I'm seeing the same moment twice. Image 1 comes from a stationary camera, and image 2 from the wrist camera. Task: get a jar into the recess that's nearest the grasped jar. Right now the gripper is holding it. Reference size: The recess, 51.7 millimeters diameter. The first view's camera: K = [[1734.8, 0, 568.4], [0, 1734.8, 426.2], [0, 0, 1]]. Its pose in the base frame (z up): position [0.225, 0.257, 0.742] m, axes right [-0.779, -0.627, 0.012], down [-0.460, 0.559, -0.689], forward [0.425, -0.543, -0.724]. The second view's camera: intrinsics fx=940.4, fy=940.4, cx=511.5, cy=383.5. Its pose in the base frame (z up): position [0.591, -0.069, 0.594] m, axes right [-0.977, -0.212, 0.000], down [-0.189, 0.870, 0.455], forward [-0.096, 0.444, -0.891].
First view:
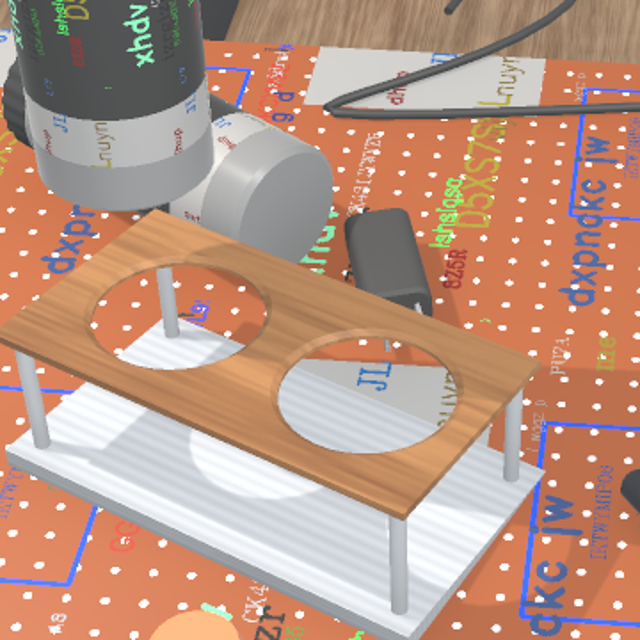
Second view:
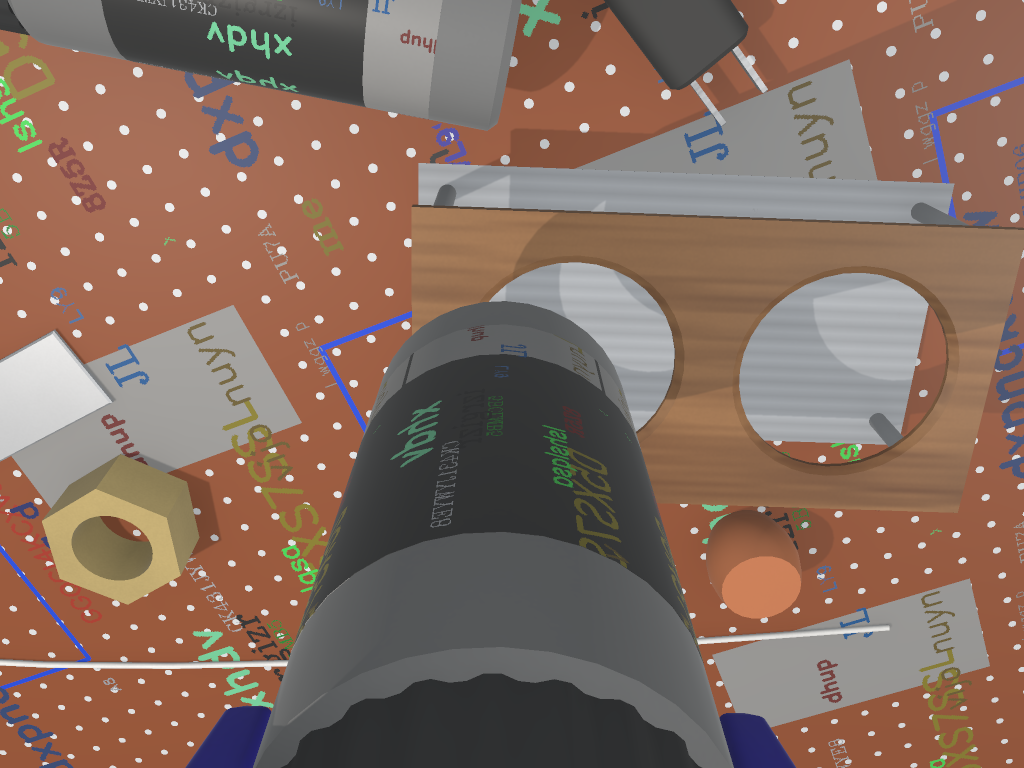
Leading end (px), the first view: (127, 165)
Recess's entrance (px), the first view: (178, 310)
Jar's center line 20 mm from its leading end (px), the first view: (119, 106)
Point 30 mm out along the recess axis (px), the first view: (168, 229)
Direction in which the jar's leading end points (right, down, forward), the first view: [-0.05, 0.74, 0.67]
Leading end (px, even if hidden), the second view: (501, 416)
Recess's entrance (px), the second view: (571, 366)
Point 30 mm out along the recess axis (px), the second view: (579, 416)
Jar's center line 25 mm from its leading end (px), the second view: (500, 474)
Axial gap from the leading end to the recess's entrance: 42.9 mm
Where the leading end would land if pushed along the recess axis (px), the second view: (502, 344)
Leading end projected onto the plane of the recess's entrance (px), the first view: (144, 283)
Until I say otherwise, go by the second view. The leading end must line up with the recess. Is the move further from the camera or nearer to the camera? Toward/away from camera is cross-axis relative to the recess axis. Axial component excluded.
Further
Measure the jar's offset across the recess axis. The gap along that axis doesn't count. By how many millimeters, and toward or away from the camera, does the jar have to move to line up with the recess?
7.1 mm away from the camera.
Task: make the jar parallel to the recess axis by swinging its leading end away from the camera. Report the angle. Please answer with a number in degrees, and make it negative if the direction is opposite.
0
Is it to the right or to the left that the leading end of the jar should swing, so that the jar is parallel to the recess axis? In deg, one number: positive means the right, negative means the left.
0
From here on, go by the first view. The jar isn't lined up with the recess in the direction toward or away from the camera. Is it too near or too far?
Too far
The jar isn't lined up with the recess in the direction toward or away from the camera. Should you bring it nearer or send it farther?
Nearer
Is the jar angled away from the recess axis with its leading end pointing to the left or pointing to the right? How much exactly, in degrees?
0°
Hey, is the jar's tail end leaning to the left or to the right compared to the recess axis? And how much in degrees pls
0°
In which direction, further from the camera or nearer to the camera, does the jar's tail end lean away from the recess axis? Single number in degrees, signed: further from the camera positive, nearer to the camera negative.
0
